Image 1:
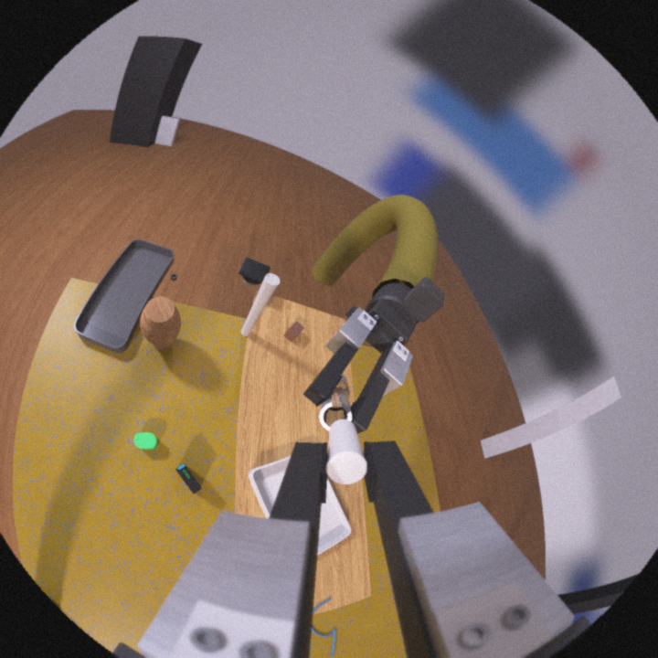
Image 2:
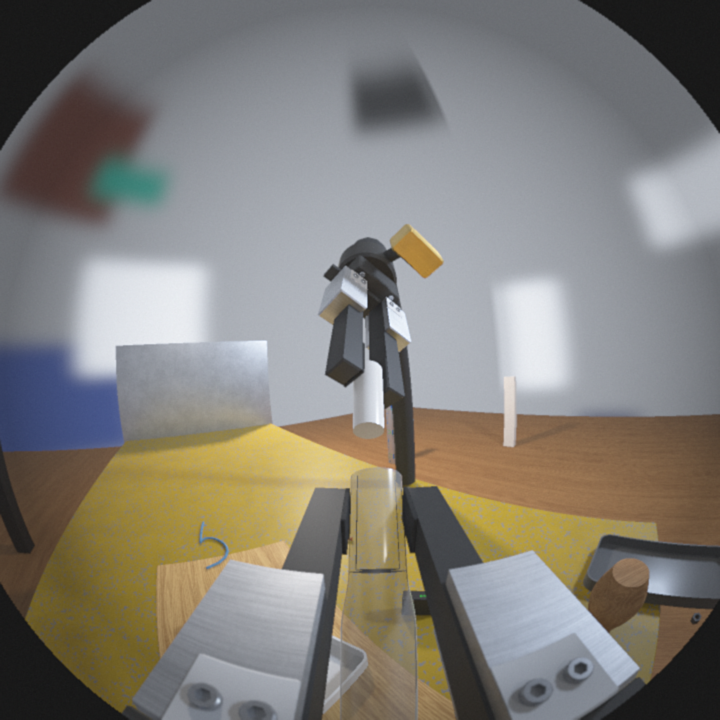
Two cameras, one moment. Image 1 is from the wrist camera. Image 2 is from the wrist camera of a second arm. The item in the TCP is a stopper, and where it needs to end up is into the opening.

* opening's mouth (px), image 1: (335, 417)
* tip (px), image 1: (342, 431)
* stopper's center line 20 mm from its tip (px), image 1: (344, 446)
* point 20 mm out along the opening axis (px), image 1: (335, 428)
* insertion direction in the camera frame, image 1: [0.00, -0.02, 1.00]
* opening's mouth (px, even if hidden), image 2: (376, 477)
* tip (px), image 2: (368, 430)
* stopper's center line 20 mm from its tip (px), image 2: (368, 400)
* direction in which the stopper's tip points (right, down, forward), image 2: [0.01, 0.69, -0.73]
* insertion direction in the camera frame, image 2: [0.00, 0.68, -0.74]
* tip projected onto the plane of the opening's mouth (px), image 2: (368, 475)
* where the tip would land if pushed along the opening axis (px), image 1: (341, 417)
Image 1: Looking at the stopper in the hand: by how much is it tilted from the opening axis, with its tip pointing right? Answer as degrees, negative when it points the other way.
-1
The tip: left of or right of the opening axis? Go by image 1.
right
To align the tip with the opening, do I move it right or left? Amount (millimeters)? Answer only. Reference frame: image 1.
4 mm left
